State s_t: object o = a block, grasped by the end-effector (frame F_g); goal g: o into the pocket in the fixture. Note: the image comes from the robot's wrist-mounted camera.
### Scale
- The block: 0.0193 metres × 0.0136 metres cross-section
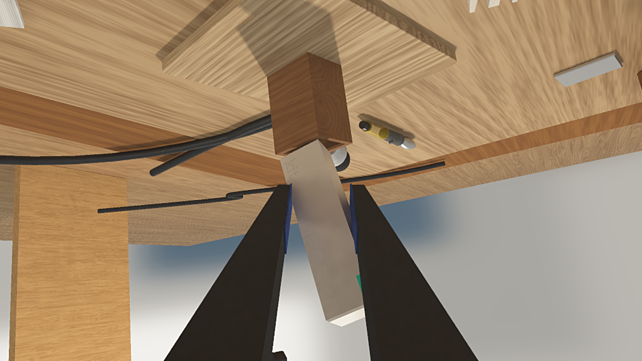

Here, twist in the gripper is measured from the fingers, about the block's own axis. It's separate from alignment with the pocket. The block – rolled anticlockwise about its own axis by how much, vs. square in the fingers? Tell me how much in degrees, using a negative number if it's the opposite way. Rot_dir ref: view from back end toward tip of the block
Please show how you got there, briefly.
Across its tip, its midline runs from (288, 163) to (322, 145)
Square in the fingers, that would run from (285, 159) to (324, 150)
So it's rolled about 25° anticlockwise
=> +25

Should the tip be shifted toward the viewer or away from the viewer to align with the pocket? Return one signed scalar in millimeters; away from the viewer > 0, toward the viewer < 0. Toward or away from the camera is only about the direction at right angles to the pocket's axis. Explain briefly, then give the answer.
Tip at (305, 154), pocket at (313, 149)
Gap along the axis ≈ 3.9 mm
Pushed straight in, it lands at (304, 146)
Its miss has a component of 3.5 px toward the viewer
Scale that way ≈ 0.67 px/mm
Offset = 3.5 / 0.67 = 5.2 mm
=> +5.2

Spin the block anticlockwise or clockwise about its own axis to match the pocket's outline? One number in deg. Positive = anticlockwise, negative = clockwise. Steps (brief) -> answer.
Across its tip, its midline runs from (288, 163) to (322, 145)
Matched to the pocket, that would run from (292, 166) to (317, 142)
So it's rolled about 23° clockwise
=> +23

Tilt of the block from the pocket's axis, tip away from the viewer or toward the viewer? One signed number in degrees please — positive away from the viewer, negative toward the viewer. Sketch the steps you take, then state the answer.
If it were straight, the block would be seen about 73° from end-on
It's seen about 55° from end-on
Its back end leans 73 - 55 = 18° toward the viewer, so its tip points away from the viewer
=> +18

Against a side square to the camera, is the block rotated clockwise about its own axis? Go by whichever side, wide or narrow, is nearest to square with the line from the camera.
No

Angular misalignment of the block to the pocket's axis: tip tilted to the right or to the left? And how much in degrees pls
9° left

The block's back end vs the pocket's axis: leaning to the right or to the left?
Right

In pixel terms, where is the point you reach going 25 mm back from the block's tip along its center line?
(320, 201)

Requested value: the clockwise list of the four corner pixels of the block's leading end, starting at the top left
(281, 157), (316, 139), (327, 151), (294, 169)

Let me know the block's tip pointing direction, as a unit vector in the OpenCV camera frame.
[-0.27, -0.81, 0.52]

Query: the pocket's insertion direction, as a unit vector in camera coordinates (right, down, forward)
[-0.12, -0.96, 0.23]

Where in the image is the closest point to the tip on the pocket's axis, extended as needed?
(314, 156)

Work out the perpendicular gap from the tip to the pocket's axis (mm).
6.8
